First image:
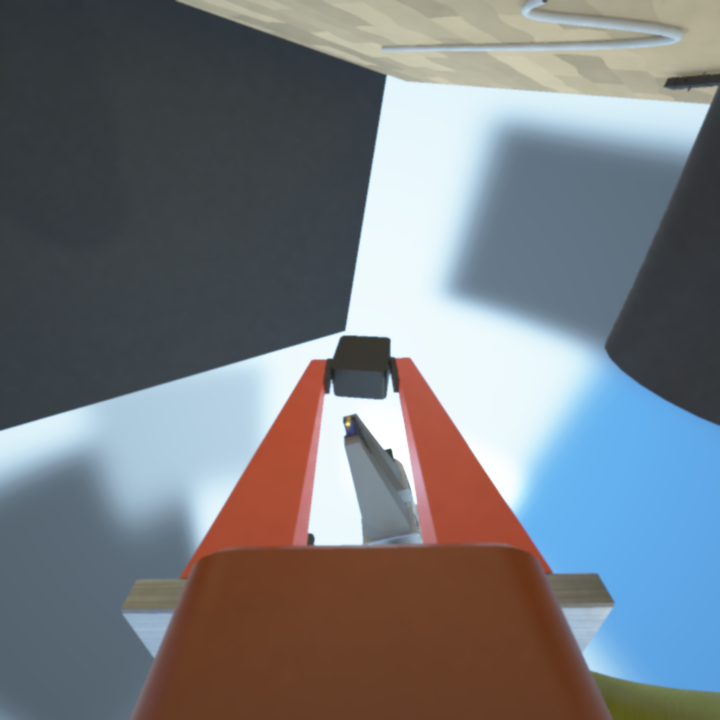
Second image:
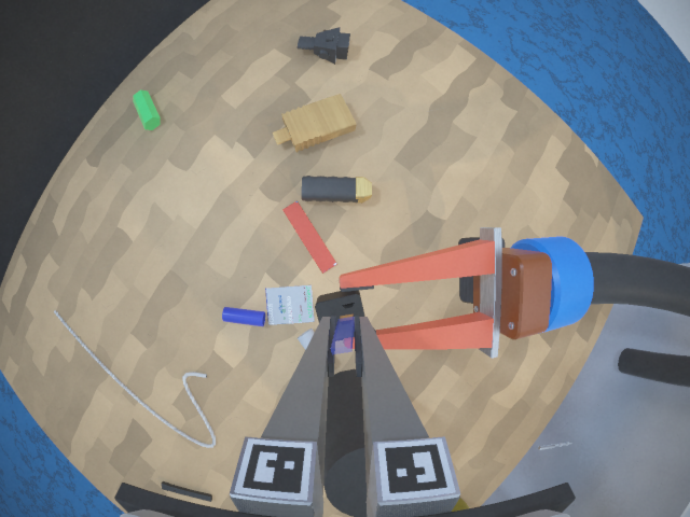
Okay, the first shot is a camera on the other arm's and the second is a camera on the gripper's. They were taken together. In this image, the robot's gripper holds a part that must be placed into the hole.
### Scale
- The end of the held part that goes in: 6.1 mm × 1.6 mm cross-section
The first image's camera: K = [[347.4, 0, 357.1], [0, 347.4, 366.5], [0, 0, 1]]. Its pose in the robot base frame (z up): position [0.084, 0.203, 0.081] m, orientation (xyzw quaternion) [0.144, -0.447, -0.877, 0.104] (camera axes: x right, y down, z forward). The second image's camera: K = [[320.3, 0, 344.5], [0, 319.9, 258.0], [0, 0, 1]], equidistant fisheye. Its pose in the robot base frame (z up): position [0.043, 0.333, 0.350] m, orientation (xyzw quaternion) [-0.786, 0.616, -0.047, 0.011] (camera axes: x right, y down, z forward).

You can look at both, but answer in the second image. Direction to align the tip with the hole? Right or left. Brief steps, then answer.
Tip at [347, 316], hole at [348, 305]
Gap along the axis ≈ 22.3 mm
Pushed straight in, it lands at [346, 303]
Its miss has a component of 2.0 px left
Scale that way ≈ 1.85 px/mm
Offset = 2.0 / 1.85 = 1.1 mm
Final answer: right
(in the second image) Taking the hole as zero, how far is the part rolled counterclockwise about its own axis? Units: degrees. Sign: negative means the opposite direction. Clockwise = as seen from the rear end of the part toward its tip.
-2
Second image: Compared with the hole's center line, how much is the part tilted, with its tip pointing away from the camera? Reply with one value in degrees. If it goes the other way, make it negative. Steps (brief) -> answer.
If it were straight, the part would be seen about 18° from end-on
It's seen about 19° from end-on
Its rear end leans 19 - 18 = 1° farther from the camera, so its tip points closer to the camera
Final answer: -1
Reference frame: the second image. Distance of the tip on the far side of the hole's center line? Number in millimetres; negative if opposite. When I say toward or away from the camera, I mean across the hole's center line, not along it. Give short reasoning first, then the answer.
The second image: tip at [347, 316], hole at [348, 305]
The first image: tip at [348, 419], hole at [347, 386]
Let g be the gap along the axis, d the offset away from the second image's camera, and s the offset to the right in the second image
s ≈ -1.1 mm
In the second image it looks 5.1 mm out along the axis: 0.28 g + 0.96 d + 0.01 s = 5.1
In the first image it looks 16.0 mm out along the axis: 0.75 g + 0.04 d + 0.66 s = 16.0
Solving: g = 22.4 mm, d = -1.2 mm
Final answer: -1.2
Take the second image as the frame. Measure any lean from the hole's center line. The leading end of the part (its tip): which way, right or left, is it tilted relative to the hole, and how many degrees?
Right, 4°
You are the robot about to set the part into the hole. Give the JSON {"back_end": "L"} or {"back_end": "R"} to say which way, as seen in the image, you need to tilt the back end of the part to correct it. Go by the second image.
{"back_end": "R"}
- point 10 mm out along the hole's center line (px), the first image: [348, 402]
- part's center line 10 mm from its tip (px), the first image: [349, 431]
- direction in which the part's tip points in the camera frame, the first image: [-0.06, -0.74, -0.67]
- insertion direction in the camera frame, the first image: [-0.05, -0.78, -0.62]
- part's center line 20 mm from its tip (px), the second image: [344, 332]
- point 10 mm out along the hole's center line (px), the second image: [348, 311]
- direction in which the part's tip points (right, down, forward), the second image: [0.06, -0.15, 0.99]
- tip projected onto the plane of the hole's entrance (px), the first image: [344, 385]
